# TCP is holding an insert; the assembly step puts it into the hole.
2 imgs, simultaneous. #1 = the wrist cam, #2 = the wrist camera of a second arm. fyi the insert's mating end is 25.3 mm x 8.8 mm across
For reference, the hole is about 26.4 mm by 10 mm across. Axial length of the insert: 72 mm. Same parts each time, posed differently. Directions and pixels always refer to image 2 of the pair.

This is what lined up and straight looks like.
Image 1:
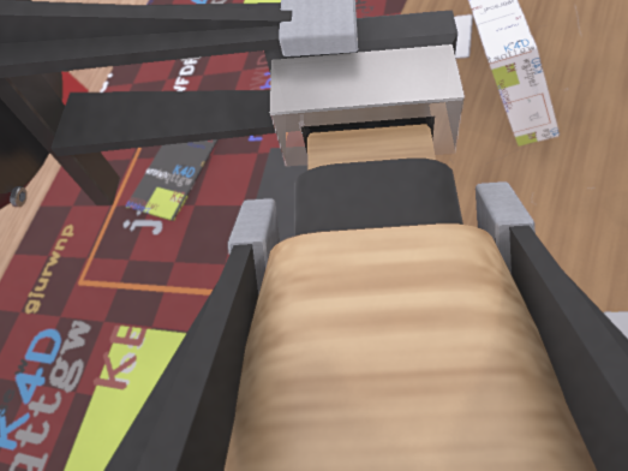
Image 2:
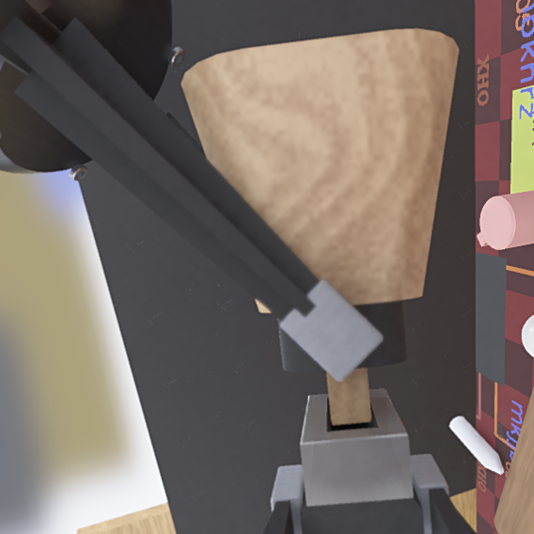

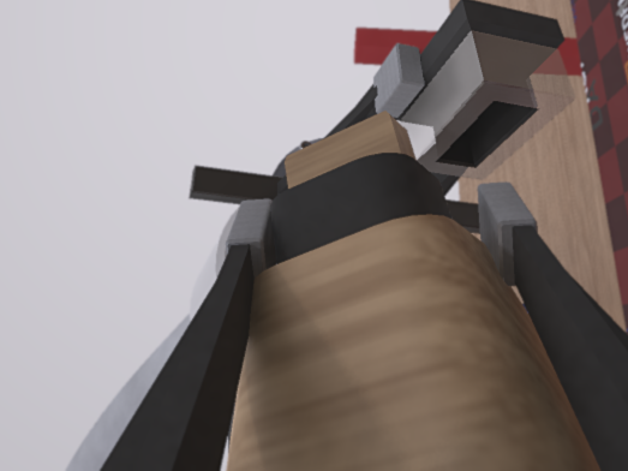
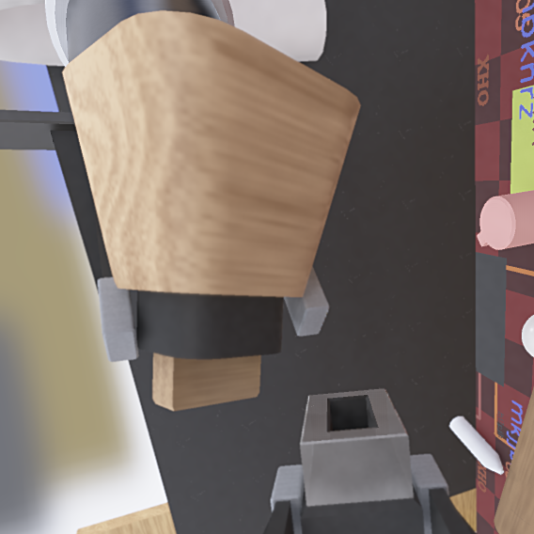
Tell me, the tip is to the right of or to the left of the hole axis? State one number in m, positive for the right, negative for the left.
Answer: -0.0343
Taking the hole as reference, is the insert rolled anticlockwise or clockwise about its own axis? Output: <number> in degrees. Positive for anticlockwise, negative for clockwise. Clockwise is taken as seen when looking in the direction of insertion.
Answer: -41
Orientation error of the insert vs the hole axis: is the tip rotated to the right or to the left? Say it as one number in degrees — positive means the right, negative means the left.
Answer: -9
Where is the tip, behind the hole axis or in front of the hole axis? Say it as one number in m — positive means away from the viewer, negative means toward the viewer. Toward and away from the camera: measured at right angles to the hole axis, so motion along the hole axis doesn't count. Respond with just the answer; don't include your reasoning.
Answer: 0.0039
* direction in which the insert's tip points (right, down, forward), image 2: [-0.05, 1.00, 0.09]

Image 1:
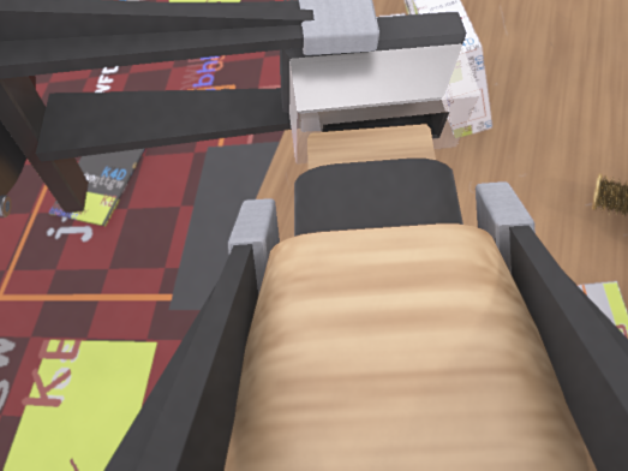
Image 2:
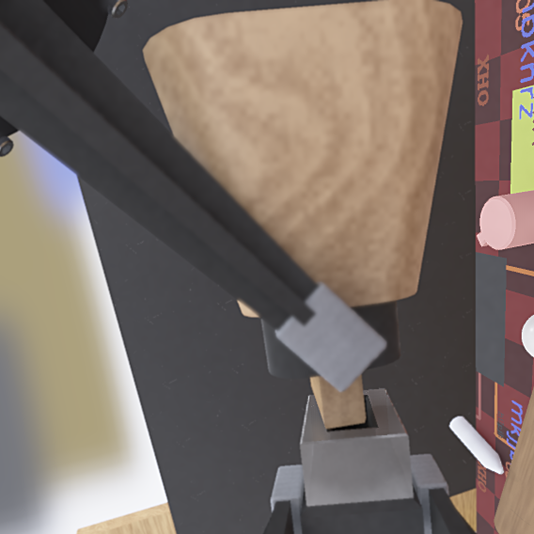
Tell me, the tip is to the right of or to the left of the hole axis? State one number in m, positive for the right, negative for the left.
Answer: -0.0031
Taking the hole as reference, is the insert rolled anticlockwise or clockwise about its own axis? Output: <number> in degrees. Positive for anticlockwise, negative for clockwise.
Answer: 8
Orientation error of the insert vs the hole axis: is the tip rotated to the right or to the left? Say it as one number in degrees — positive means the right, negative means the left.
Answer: 1
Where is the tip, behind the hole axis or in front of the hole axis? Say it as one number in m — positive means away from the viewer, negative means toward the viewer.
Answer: -0.0044
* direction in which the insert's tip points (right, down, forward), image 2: [0.12, 0.97, 0.22]
